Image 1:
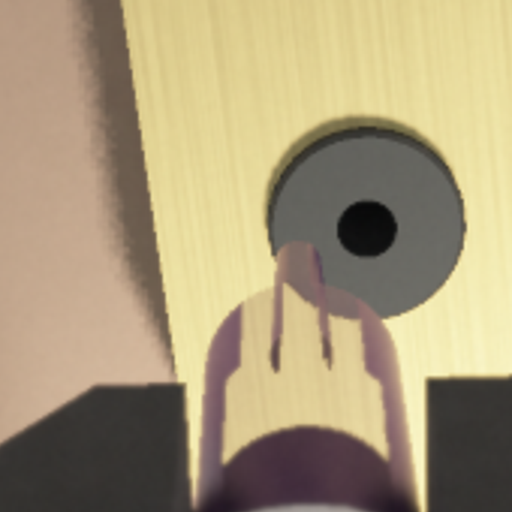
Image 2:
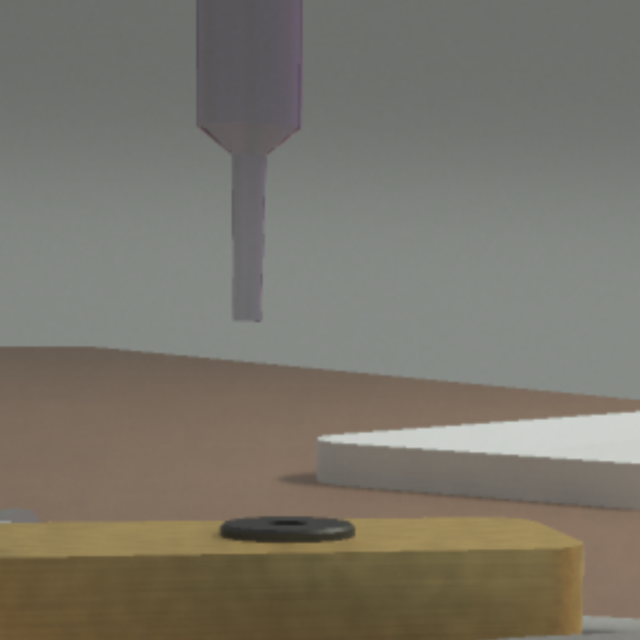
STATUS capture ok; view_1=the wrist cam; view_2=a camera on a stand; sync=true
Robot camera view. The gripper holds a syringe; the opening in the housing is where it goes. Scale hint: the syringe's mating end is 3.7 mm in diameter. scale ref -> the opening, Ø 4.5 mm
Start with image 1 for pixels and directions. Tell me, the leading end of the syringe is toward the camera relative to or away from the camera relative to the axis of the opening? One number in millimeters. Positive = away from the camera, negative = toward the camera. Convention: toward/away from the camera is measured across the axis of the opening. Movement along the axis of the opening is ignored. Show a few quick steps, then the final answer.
Image 1: tip at (298, 262), opening at (367, 229)
Image 2: tip at (247, 321), opening at (287, 523)
Let g be the gap along the axis, d the offset away from image 1's camera, and s the offset to the right in image 1
s ≈ -4.9 mm
In image 1 it looks 1.7 mm out along the axis: 0.3 g + 0.95 d + 0.04 s = 1.7
In image 2 it looks 21.7 mm out along the axis: 0.99 g + 0.01 d + 0.11 s = 21.7
Solving: g = 22.5 mm, d = -5.1 mm
Answer: -5.1

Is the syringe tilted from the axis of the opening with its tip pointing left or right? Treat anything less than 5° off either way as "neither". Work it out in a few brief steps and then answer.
Tip at (298, 262)
30 mm back along its center line: (304, 435)
If it were straight, that would be at (301, 437)
The difference has a component of 3.4 px right
At about 18.81 px/mm, that's 3.4 / 18.81 = 0.2 mm
Its rear end leans asin(0.2 / 30) = 0° that way
Answer: neither

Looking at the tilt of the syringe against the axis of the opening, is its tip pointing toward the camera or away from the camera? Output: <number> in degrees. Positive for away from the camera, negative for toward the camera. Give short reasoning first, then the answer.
Tip at (298, 262)
30 mm back along its center line: (304, 435)
If it were straight, that would be at (301, 437)
The difference has a component of 1.1 px toward the camera
At about 17.43 px/mm, that's 1.1 / 17.43 = 0.1 mm
Its rear end leans asin(0.1 / 30) = 0° that way
Answer: 0

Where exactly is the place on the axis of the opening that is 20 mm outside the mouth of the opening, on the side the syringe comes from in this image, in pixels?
(377, 318)

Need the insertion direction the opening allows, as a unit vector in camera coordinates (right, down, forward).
[-0.02, -0.37, 0.93]

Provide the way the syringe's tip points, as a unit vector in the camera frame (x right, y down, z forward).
[-0.02, -0.37, 0.93]

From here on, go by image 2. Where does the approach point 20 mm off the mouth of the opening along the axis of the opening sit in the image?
(289, 343)

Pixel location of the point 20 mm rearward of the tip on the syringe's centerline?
(248, 134)

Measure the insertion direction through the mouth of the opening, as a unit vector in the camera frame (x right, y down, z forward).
[-0.02, 1.00, 0.06]

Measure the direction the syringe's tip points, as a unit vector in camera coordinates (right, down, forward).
[-0.02, 1.00, 0.05]

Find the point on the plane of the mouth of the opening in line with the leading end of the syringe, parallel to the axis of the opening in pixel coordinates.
(245, 528)

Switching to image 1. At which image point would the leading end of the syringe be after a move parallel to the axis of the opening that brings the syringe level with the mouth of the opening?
(296, 168)

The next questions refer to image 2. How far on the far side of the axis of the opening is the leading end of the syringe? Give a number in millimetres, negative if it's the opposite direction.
-5.3
